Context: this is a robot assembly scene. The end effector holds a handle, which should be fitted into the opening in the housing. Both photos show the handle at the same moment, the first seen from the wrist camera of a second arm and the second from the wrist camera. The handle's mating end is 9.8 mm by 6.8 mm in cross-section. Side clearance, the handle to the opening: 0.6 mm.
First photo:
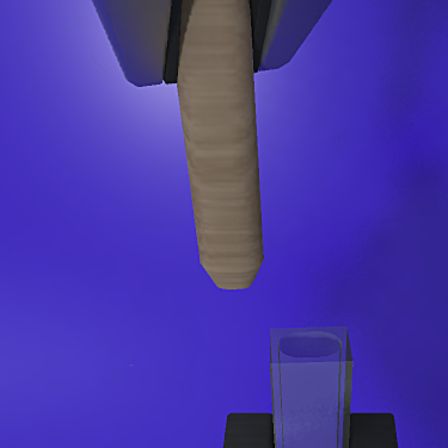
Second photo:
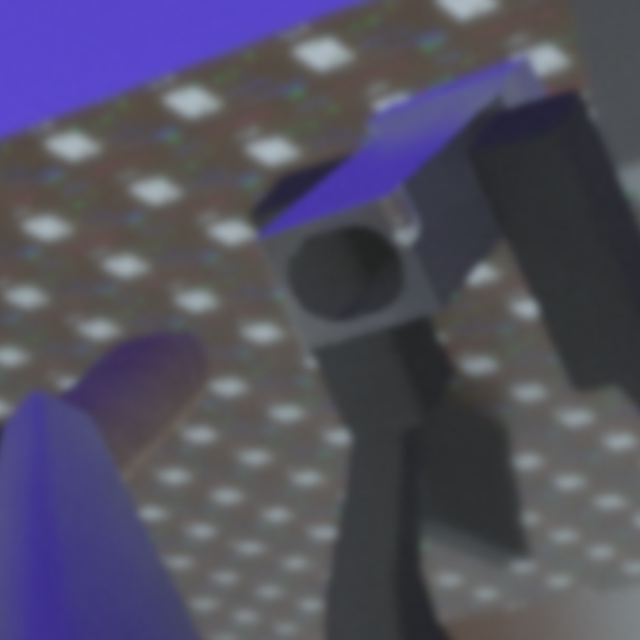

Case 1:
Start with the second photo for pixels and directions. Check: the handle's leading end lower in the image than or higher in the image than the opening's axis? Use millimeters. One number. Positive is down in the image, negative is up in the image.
5.5

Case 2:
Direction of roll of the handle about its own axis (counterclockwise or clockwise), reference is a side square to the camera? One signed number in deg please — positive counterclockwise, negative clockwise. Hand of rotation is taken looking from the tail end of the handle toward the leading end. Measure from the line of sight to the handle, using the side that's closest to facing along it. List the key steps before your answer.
Across its leading end, its midline runs from (165, 333) to (184, 378)
Square to the camera, that would run from (158, 337) to (192, 373)
So it's rolled about 25° clockwise
Final answer: -25

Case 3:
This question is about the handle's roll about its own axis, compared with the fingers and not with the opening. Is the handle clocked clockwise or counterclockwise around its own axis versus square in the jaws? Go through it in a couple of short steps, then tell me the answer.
Across its leading end, its midline runs from (165, 333) to (184, 378)
Square in the fingers, that would run from (157, 338) to (192, 373)
So it's rolled about 28° clockwise
Final answer: clockwise

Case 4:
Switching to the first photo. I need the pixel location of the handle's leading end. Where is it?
(234, 282)

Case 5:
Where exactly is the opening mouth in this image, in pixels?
(309, 344)

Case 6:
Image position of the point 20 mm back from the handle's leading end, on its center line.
(221, 151)

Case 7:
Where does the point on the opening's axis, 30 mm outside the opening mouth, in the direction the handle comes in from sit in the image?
(308, 163)

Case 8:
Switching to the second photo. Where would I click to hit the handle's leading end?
(175, 355)

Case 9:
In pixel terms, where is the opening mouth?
(344, 274)

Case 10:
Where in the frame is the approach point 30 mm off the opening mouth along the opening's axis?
(209, 405)

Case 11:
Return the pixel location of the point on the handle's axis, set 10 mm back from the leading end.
(126, 403)

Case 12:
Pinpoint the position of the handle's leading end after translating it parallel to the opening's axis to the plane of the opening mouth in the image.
(228, 308)

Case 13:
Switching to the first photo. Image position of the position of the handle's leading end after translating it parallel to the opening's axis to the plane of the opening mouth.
(240, 345)
